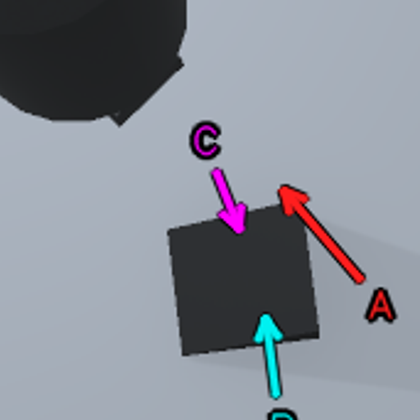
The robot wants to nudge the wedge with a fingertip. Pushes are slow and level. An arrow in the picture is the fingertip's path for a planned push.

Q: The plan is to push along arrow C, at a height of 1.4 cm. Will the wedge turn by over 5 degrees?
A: No
